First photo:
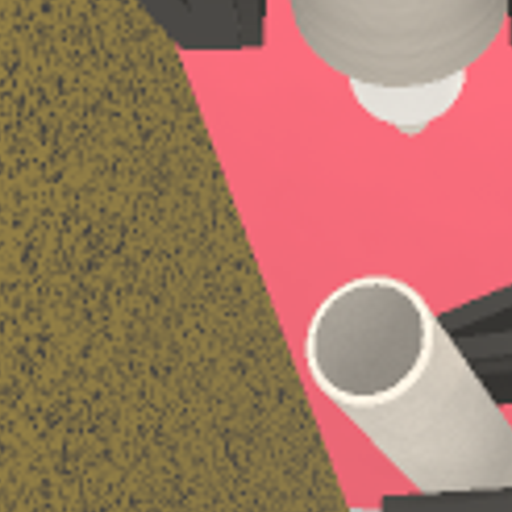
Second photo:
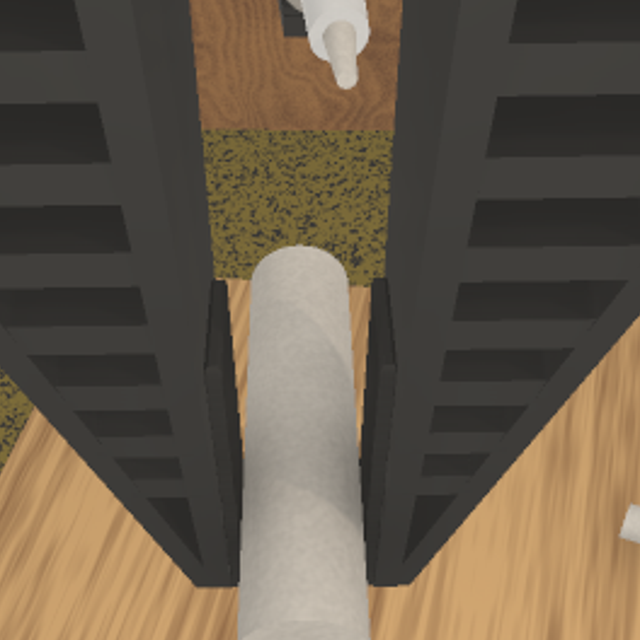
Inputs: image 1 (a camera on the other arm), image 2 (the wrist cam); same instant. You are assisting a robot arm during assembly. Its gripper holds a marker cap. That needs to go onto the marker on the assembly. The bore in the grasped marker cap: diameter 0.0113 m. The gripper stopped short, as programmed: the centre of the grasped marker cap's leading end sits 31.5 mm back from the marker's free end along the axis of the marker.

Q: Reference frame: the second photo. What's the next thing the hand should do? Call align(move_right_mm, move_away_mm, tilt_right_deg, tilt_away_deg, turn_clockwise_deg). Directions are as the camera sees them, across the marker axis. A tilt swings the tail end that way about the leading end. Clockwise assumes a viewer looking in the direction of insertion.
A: align(10.8, -3.9, 3, 14, 0)
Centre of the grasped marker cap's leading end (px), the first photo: [368, 338]
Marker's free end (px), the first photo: [410, 117]
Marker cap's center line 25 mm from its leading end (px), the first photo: [431, 415]
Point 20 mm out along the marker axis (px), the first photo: [417, 199]
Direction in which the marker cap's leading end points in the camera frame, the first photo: [-0.27, -0.56, -0.79]
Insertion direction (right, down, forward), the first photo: [-0.05, -0.50, -0.87]
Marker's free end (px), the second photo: [347, 80]
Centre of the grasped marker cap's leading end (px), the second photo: [299, 284]
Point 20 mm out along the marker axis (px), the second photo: [365, 185]
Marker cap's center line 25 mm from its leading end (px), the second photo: [301, 420]
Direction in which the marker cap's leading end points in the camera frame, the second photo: [-0.01, -0.80, 0.60]
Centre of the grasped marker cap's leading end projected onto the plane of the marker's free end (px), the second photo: [277, 115]
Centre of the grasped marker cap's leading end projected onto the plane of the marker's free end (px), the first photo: [346, 236]
